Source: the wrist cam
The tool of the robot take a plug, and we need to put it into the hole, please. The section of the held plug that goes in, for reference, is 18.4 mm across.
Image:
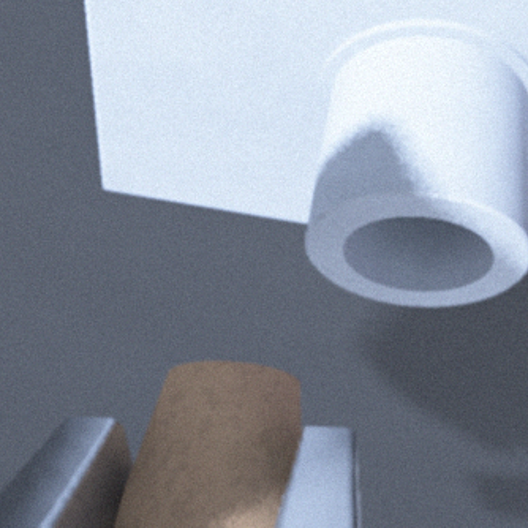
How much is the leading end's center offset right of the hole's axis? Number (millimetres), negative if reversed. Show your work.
Leading end at (234, 380), hole at (418, 256)
Gap along the axis ≈ 14.4 mm
Pushed straight in, it lands at (260, 266)
Its miss has a component of 155.2 px left
Scale that way ≈ 8.06 px/mm
Offset = 155.2 / 8.06 = 19.3 mm
Final answer: -19.3

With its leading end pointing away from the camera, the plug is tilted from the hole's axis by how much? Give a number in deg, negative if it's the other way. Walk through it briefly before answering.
If it were straight, the plug would be seen about 70° from end-on
It's seen about 76° from end-on
Its rear end leans 76 - 70 = 6° away from the camera, so its leading end points toward the camera
Final answer: -6

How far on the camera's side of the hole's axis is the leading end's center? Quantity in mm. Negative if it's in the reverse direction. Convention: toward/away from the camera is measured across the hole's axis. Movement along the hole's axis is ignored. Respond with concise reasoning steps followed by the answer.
Leading end at (234, 380), hole at (418, 256)
Gap along the axis ≈ 14.4 mm
Pushed straight in, it lands at (260, 266)
Its miss has a component of 28.5 px away from the camera
Scale that way ≈ 3.86 px/mm
Offset = 28.5 / 3.86 = 7.4 mm
Final answer: -7.4
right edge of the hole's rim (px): (492, 265)
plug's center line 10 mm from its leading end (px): (218, 477)
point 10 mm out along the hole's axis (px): (412, 335)
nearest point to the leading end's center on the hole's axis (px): (409, 374)
